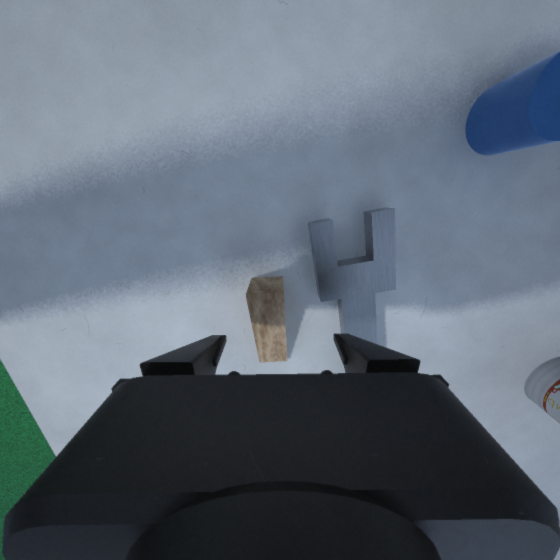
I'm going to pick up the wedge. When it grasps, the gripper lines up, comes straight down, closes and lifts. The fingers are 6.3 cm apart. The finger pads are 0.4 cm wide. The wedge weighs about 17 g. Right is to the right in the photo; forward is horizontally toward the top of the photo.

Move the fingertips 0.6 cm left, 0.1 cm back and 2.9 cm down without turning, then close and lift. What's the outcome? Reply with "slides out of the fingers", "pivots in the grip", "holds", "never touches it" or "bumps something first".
holds
